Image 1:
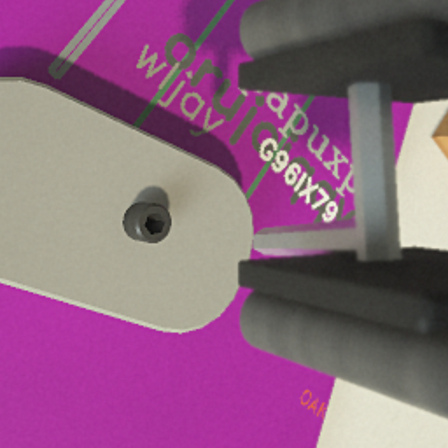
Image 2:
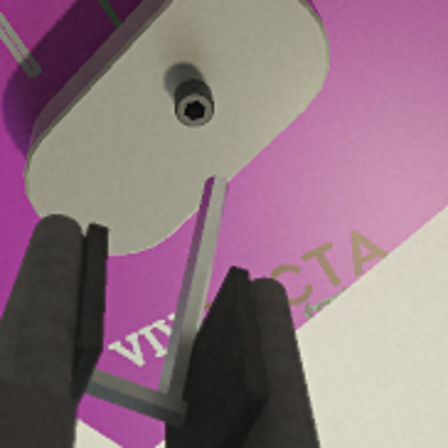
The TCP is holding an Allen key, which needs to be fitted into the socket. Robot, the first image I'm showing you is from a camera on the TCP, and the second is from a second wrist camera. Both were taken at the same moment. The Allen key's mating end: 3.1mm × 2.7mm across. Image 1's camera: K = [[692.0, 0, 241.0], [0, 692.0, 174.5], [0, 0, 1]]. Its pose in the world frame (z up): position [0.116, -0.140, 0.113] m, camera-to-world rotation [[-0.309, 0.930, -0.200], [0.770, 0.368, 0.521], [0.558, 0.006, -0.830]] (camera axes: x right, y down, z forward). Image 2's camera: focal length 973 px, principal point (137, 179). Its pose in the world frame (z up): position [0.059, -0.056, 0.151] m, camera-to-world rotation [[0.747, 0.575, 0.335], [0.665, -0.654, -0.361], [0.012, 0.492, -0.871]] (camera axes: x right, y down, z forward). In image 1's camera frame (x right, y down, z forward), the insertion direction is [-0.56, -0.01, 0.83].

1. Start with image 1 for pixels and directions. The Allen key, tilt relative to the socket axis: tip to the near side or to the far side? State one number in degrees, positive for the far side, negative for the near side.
+21

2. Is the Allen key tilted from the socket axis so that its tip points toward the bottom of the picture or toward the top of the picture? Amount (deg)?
Down, 3°

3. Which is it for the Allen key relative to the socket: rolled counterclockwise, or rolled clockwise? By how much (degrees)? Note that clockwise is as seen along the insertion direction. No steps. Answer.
Counterclockwise, 22°

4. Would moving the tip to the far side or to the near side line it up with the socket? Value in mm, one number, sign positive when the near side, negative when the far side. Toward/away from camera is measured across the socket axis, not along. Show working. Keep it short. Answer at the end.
Image 1: tip at (263, 241), socket at (154, 223)
Image 2: tip at (217, 182), socket at (194, 110)
Let g be the gap along the axis, d the offset away from image 1's camera, and s the offset downward in image 1
s ≈ 0.3 mm
In image 1 it looks 12.8 mm out along the axis: 0.46 g + 0.89 d = 12.8
In image 2 it looks 9.2 mm out along the axis: 0.43 g - 0.7 d + 0.57 s = 9.2
Solving: g = 24.1 mm, d = 1.9 mm
Final answer: +1.9

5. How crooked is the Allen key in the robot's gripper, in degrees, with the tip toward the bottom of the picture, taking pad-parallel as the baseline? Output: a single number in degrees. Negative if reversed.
+6
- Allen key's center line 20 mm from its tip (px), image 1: (321, 239)
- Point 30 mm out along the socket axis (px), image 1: (280, 241)
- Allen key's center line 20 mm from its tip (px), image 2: (189, 313)
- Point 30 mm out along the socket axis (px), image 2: (210, 219)
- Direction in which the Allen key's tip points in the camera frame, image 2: [0.21, -0.71, 0.67]
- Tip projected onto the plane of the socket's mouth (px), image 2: (203, 100)
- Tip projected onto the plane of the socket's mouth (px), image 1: (167, 227)

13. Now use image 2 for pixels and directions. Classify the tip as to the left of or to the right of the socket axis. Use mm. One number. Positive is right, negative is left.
+1.5

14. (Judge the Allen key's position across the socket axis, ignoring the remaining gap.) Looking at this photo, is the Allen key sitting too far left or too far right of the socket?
It's sitting too far right.

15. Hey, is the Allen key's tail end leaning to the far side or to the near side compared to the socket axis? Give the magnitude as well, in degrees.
Far side, 15°
